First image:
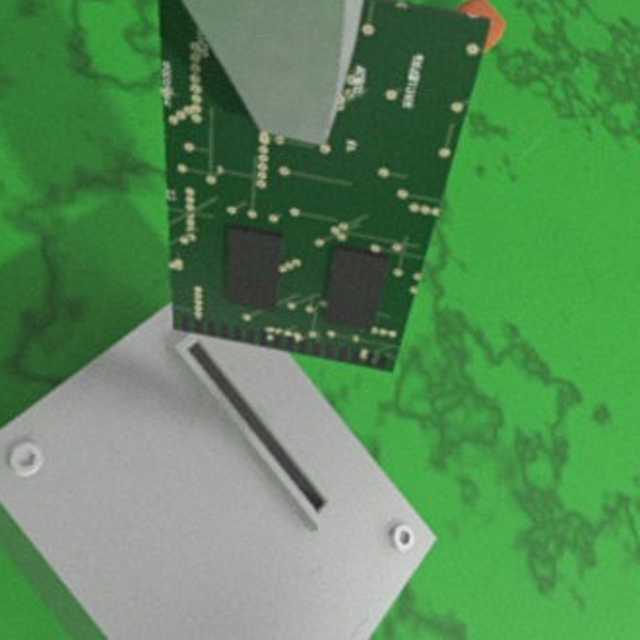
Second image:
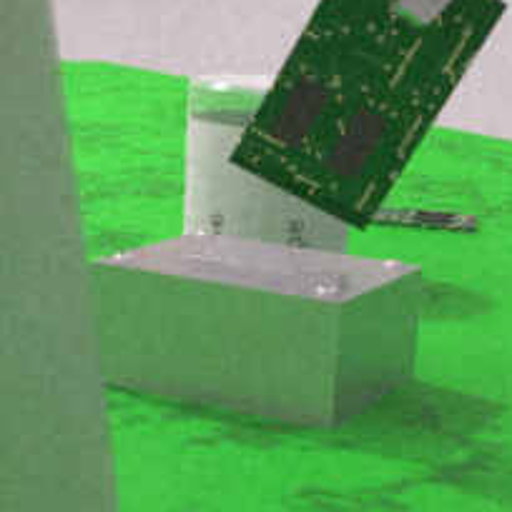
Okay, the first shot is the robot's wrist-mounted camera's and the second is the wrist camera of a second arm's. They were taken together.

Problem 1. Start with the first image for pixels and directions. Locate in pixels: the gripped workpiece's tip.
(283, 347)
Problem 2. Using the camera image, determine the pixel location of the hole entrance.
(257, 425)
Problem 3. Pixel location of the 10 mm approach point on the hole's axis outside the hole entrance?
(283, 414)
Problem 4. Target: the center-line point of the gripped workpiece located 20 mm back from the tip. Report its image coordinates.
(293, 257)
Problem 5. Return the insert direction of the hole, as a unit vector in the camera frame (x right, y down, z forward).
[-0.50, 0.42, 0.76]
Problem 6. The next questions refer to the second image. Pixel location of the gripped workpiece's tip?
(296, 196)
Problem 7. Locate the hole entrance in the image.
(266, 264)
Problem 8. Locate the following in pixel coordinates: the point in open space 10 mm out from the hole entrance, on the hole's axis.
(268, 220)
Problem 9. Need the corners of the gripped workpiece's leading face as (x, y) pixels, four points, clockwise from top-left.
(228, 159), (362, 229), (363, 232), (227, 161)
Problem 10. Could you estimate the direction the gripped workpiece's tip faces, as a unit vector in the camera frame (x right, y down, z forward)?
[-0.51, 0.76, 0.40]
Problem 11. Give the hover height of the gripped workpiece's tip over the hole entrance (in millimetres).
17.1
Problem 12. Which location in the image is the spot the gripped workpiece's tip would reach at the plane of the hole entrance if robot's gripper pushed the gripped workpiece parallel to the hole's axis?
(292, 271)
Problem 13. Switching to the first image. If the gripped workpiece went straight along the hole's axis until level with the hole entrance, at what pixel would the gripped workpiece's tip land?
(241, 373)
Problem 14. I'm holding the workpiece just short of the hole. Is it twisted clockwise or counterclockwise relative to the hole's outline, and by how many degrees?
Counterclockwise, 29 degrees.
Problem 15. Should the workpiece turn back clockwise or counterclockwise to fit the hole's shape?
clockwise
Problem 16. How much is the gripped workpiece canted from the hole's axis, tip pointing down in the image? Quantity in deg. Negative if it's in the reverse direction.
28
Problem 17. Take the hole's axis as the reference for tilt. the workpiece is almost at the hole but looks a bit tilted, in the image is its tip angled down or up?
its tip is angled down.
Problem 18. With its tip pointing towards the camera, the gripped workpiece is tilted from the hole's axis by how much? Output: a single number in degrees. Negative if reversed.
-8
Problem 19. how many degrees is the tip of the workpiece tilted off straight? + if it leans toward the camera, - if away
-8°
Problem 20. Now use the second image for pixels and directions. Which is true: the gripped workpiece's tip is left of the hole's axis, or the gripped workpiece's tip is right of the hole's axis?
Right
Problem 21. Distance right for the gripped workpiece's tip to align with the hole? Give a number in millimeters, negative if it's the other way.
-5.9
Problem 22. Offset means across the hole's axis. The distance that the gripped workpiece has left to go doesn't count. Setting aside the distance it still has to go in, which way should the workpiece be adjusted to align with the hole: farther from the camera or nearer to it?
Farther
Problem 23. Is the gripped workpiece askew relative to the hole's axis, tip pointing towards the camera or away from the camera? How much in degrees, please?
14 deg away
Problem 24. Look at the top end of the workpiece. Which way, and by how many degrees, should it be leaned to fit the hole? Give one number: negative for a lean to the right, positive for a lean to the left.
+26°
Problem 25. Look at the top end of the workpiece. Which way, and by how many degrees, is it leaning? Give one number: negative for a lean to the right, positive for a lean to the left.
-26°
